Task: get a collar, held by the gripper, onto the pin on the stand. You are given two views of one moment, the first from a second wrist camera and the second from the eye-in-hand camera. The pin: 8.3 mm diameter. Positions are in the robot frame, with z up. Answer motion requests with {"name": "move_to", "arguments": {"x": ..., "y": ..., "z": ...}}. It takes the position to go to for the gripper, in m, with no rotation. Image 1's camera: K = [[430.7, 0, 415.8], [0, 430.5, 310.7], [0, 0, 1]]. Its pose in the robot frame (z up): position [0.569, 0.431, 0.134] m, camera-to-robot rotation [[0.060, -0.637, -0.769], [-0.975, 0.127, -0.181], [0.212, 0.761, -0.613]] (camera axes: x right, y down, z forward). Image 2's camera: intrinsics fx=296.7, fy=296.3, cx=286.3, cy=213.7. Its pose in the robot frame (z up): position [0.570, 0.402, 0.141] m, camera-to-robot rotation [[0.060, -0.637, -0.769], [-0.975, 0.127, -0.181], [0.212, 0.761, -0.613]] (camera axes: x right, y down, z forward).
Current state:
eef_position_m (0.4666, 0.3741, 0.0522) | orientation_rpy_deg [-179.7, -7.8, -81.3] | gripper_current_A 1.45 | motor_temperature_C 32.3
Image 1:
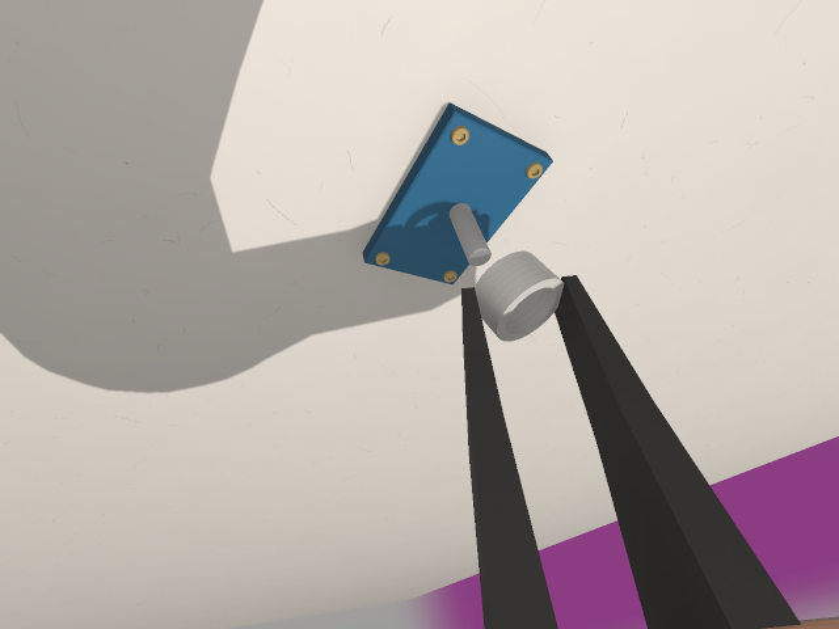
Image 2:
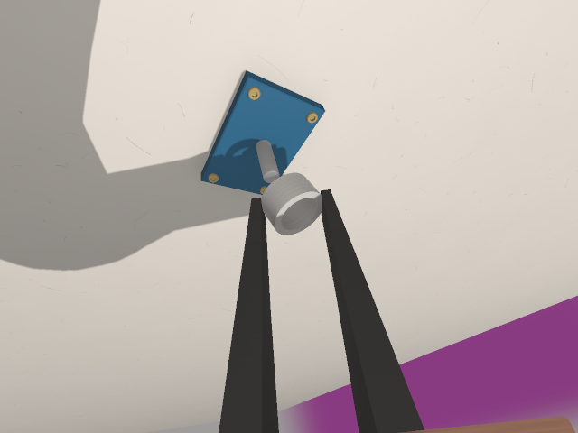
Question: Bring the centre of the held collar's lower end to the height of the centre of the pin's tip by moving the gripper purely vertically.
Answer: {"name": "move_to", "arguments": {"x": 0.4666, "y": 0.3741, "z": 0.0392}}
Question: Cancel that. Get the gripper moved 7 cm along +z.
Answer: {"name": "move_to", "arguments": {"x": 0.4666, "y": 0.3741, "z": 0.1222}}
